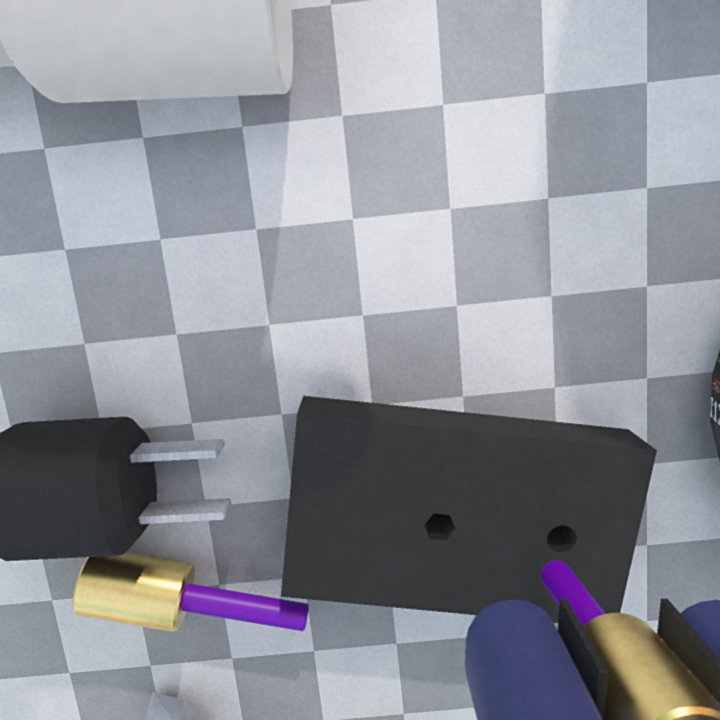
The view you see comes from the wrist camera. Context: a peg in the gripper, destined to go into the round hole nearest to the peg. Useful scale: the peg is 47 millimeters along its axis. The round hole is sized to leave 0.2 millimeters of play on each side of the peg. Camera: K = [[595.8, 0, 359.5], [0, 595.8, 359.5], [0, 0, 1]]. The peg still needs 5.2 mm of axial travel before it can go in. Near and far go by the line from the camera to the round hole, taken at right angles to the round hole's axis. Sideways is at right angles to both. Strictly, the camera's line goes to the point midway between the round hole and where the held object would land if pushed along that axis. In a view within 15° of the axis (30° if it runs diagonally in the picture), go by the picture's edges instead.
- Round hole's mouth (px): (561, 538)
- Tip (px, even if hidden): (555, 573)
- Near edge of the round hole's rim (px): (554, 527)
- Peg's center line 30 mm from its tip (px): (624, 670)
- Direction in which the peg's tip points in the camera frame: [0.00, -0.10, 0.99]
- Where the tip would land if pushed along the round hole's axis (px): (547, 559)
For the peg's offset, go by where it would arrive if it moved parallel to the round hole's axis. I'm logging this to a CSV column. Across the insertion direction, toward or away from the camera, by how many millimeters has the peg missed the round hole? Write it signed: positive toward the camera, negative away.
-2
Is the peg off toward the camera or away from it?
away
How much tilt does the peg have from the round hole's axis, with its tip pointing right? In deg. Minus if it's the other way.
-3
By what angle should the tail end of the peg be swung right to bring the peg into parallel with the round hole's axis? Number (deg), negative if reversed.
-3
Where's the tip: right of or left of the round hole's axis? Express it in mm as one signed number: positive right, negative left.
-5
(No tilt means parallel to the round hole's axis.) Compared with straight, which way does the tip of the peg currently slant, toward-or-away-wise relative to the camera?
Away from the camera
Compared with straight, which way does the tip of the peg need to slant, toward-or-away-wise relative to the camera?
Toward the camera
